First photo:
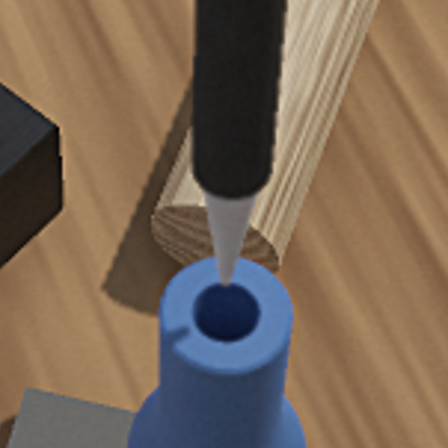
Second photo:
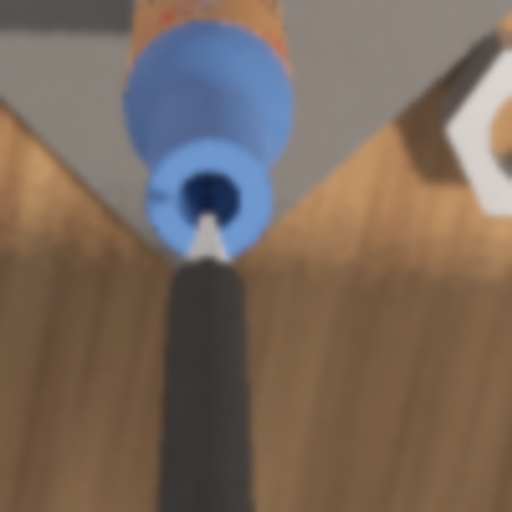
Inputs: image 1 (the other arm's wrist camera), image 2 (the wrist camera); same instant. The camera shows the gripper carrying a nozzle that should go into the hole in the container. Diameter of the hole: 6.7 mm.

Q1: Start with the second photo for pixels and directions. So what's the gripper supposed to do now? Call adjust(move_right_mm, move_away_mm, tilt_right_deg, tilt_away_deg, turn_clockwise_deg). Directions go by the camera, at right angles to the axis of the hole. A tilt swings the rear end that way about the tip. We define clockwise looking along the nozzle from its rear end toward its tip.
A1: adjust(0.2, 0.2, 0, 0, 0)
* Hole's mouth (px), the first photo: (226, 312)
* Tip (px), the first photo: (225, 280)
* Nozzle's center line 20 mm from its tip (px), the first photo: (231, 168)
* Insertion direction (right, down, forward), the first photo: [0.01, 0.57, 0.82]
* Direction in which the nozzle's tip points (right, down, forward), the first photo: [0.02, 0.57, 0.82]
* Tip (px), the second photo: (207, 219)
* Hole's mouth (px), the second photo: (208, 201)
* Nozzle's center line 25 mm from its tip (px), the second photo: (206, 312)
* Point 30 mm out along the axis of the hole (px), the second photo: (209, 309)
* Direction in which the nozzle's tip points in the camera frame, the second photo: [0.00, -0.21, 0.98]
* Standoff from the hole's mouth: 6.3 mm
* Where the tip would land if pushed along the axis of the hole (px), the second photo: (207, 199)
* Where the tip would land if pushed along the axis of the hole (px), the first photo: (223, 311)
